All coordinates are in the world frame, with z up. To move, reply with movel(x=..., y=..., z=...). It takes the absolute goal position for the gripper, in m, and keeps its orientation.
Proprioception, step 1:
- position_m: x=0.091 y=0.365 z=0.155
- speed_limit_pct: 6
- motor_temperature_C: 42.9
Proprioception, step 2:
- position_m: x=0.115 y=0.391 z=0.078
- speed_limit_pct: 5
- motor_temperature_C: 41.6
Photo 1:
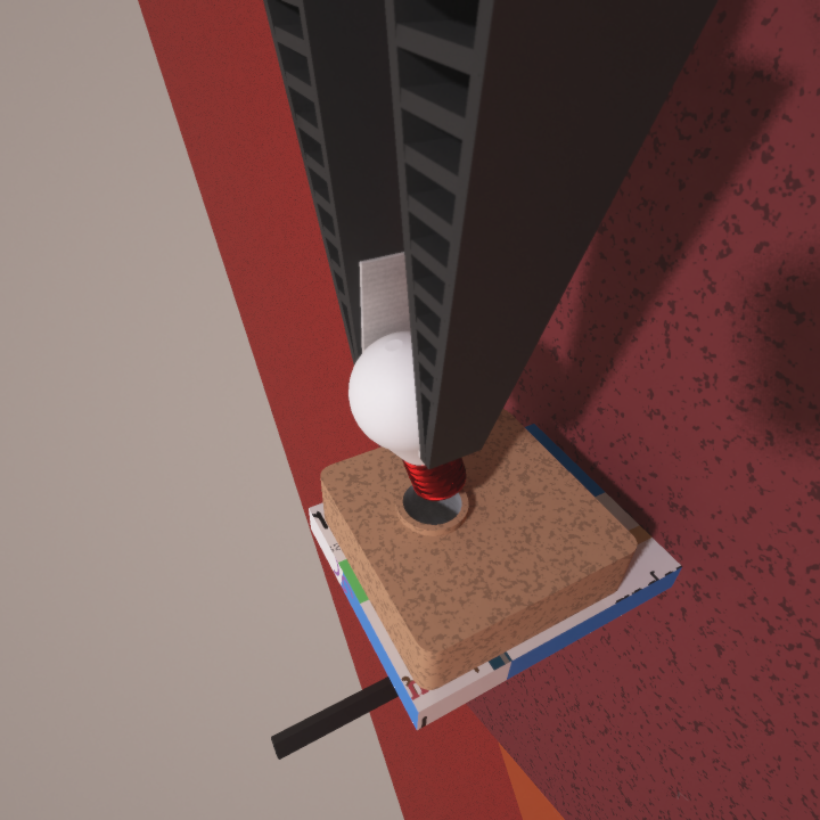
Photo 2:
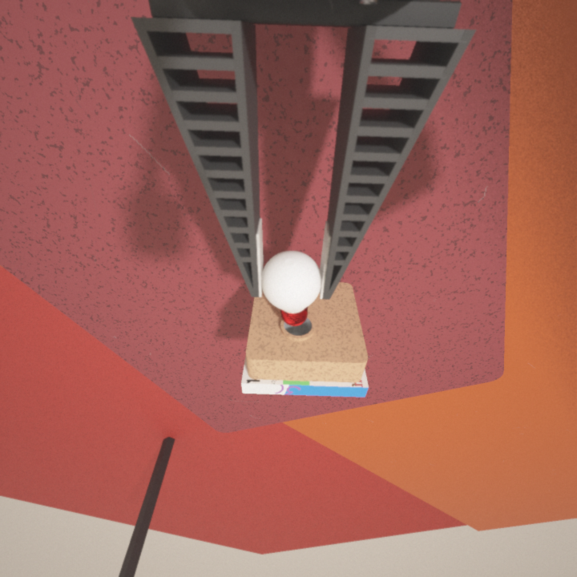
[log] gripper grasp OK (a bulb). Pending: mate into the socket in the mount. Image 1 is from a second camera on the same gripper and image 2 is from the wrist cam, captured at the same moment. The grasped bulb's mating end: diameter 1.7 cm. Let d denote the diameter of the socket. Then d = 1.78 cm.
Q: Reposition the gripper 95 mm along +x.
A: movel(x=0.210, y=0.391, z=0.078)
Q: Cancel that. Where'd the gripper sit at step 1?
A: x=0.091 y=0.365 z=0.155
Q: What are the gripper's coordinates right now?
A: x=0.115 y=0.391 z=0.078
